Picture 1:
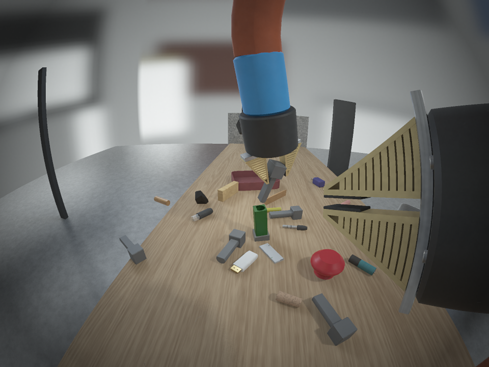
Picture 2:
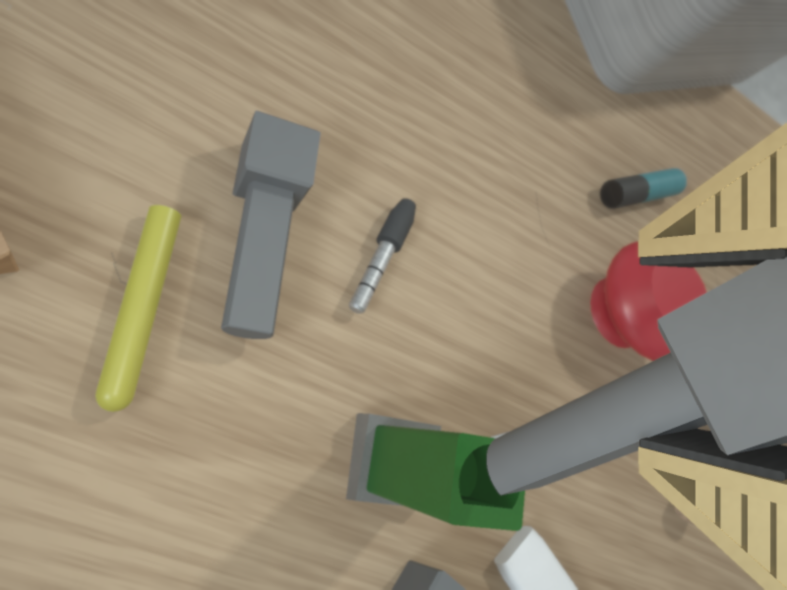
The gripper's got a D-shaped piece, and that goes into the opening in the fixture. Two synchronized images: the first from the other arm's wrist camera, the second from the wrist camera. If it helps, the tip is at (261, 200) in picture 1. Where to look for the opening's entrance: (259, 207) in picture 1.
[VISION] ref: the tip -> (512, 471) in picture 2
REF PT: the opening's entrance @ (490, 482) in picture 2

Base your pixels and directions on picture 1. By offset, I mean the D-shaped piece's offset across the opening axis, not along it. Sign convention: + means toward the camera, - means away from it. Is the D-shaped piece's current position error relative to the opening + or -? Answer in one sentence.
The error is -.
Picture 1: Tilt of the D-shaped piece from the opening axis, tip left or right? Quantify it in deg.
Left, 24.4°
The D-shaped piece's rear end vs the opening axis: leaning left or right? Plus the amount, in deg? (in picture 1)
Right, 24.4°
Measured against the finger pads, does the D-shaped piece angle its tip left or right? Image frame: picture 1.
Left
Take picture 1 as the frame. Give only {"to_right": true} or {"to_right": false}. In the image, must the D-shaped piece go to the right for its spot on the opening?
{"to_right": false}
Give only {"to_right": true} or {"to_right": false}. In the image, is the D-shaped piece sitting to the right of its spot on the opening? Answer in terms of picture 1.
{"to_right": true}
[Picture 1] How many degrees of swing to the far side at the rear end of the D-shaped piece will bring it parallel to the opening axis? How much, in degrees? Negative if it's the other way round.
3.7
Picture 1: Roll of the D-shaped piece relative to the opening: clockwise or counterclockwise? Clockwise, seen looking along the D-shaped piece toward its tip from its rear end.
Counterclockwise
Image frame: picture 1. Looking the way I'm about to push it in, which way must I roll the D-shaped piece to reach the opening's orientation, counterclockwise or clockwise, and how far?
Clockwise, 13.3°.
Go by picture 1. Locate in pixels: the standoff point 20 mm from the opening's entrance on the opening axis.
(259, 197)
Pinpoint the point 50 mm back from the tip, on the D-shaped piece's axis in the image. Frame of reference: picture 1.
(272, 174)
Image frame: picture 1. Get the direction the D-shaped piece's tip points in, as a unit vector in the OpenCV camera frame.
[-0.34, 0.84, 0.43]
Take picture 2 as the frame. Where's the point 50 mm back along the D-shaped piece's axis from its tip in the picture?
(721, 383)
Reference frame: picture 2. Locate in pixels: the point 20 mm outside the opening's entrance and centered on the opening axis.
(543, 494)
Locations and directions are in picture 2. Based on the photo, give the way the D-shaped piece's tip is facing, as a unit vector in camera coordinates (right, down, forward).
[-0.55, 0.50, 0.66]
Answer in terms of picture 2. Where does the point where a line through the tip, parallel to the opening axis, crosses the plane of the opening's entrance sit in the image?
(480, 465)
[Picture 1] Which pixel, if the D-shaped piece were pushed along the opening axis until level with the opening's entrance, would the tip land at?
(261, 206)
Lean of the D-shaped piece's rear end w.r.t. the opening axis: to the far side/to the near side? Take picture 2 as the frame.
Far side
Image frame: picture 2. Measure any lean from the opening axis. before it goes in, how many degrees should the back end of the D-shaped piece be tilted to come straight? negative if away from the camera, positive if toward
+6.8°
